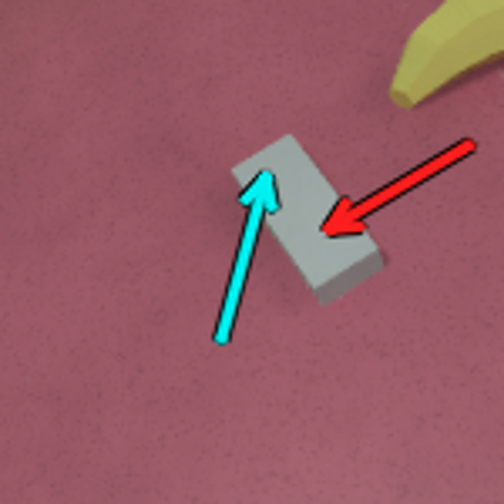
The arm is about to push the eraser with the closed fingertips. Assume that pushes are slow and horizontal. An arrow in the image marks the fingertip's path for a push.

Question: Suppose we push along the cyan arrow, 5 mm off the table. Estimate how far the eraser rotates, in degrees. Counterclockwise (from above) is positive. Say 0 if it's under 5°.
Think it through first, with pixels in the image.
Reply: The push goes from (221, 339) to (265, 177).
In the image, it goes mostly up.
The center of mass is at (305, 217).
The push's line passes left of the center of mass.
Pushing up, left of the center of mass, turns it clockwise.
Answer: -25
